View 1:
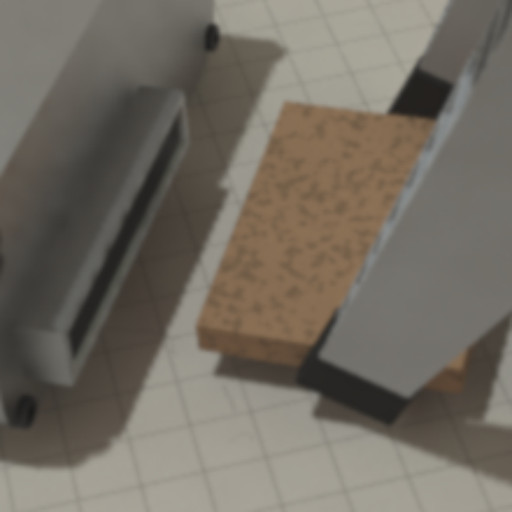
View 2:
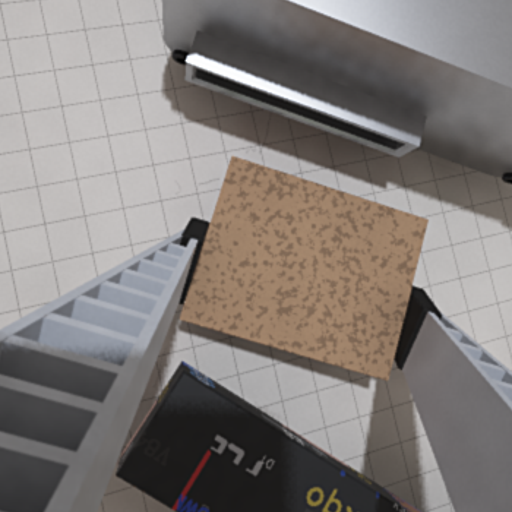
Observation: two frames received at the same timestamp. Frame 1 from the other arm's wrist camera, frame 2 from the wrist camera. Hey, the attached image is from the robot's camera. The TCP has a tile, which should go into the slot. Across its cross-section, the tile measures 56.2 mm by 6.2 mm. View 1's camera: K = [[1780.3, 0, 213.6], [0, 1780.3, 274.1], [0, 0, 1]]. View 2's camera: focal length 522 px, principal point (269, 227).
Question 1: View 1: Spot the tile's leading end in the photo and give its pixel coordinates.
(243, 219)
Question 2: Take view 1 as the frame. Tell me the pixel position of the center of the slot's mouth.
(131, 230)
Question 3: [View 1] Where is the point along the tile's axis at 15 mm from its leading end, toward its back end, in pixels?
(325, 231)
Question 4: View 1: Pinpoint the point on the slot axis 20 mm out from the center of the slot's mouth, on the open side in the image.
(244, 247)
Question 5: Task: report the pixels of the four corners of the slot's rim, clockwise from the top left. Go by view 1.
(180, 109), (184, 141), (75, 365), (69, 333)
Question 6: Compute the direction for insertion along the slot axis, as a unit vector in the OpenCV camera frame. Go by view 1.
[-0.95, -0.15, 0.26]
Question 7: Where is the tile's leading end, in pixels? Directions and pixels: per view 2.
(329, 190)
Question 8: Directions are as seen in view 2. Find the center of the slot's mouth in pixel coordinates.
(300, 113)
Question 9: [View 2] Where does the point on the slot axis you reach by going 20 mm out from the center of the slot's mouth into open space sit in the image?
(279, 184)
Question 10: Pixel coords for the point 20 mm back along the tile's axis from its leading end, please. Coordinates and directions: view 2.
(309, 259)
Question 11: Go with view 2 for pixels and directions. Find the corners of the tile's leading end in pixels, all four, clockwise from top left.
(231, 155), (428, 219), (419, 222), (230, 160)
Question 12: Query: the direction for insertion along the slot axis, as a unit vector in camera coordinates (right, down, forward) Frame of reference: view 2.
[0.28, -0.95, 0.15]
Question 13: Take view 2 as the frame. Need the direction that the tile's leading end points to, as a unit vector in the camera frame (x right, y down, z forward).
[0.28, -0.95, 0.15]
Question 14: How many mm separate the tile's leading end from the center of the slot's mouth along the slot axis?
15.0 mm
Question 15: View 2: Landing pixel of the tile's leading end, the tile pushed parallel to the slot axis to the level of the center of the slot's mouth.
(343, 139)
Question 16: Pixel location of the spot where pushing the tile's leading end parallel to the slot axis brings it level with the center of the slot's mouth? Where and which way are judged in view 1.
(162, 207)
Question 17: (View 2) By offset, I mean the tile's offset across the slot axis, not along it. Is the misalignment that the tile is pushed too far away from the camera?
Yes
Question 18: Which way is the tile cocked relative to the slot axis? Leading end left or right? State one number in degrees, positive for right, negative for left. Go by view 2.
0
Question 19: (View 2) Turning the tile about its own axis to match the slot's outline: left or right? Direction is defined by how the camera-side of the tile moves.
Right
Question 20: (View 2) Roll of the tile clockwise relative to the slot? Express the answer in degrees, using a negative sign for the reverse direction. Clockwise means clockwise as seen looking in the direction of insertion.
-3
